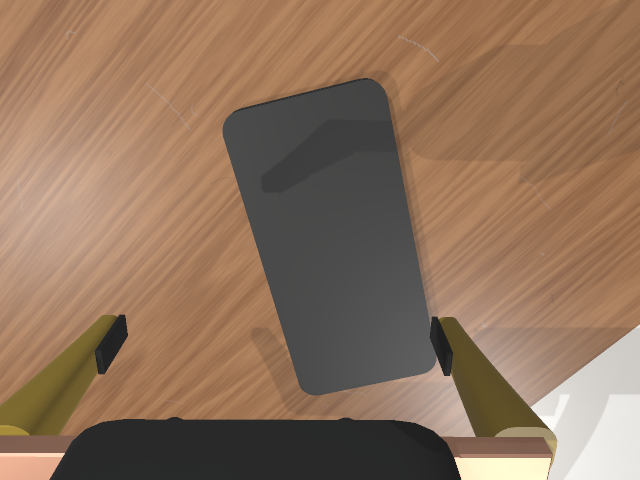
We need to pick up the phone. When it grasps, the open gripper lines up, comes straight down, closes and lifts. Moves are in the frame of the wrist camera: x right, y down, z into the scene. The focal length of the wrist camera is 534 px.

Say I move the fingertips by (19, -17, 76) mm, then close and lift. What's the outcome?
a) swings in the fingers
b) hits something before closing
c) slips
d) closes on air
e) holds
e
